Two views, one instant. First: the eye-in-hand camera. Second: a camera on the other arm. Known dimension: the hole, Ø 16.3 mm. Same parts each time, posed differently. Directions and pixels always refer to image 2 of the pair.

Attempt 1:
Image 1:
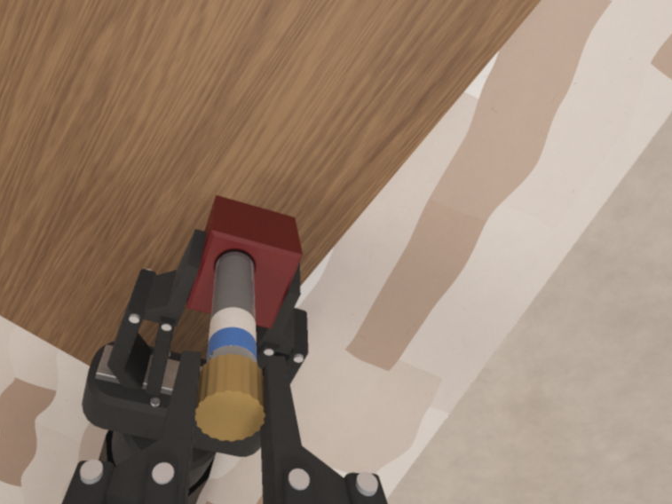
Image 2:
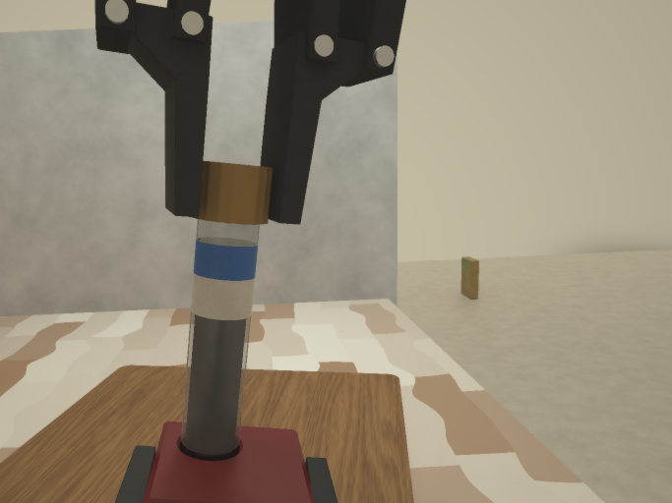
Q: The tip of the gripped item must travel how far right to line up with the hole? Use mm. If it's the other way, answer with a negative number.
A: 0.0

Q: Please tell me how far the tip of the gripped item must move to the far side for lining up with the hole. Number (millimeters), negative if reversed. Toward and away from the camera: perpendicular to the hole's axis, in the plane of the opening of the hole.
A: 0.0

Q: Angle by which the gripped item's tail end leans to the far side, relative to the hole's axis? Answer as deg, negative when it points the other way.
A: 0
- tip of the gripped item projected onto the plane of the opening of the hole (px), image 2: (209, 443)
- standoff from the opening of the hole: 0.2 mm

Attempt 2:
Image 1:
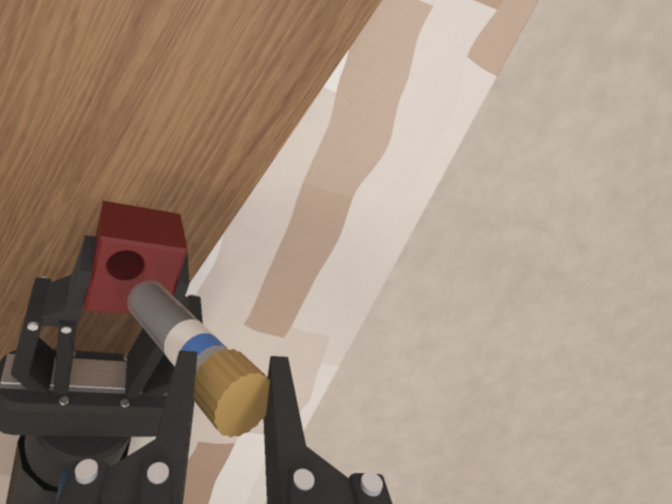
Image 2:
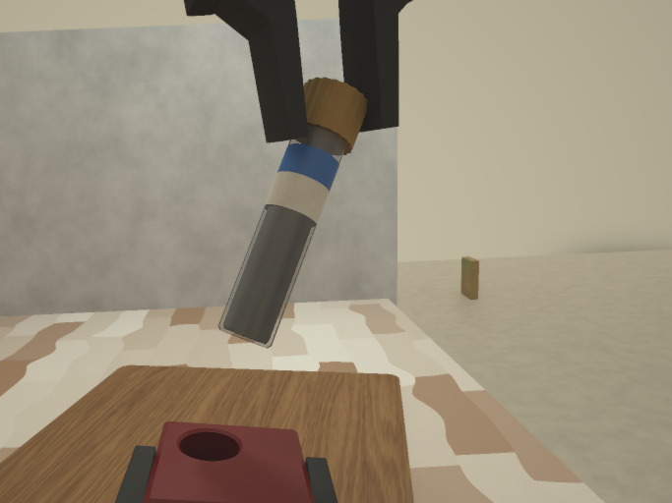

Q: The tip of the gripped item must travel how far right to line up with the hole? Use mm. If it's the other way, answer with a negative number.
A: -6.5

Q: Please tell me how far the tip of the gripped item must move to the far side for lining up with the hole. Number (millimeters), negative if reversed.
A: -5.9

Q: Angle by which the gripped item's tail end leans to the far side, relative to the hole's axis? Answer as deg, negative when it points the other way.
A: 16
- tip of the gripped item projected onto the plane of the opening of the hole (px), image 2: (234, 435)
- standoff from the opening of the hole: 28.2 mm

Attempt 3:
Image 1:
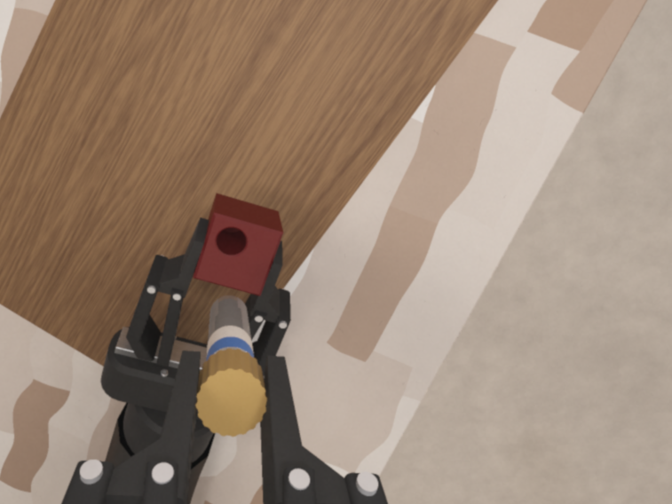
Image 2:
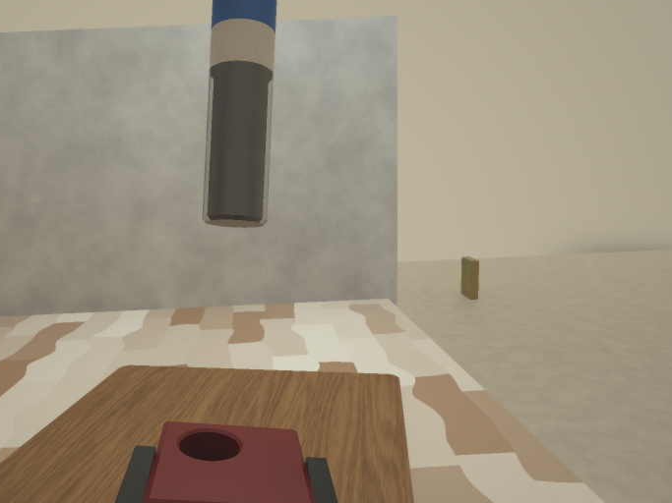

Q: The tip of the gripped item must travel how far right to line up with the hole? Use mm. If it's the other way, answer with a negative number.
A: -1.4

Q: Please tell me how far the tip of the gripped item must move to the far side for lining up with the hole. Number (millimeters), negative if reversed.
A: 6.1

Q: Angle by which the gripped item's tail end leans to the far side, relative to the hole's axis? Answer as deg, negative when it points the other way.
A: 13
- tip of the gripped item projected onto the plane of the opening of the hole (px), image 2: (214, 455)
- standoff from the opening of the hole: 60.5 mm
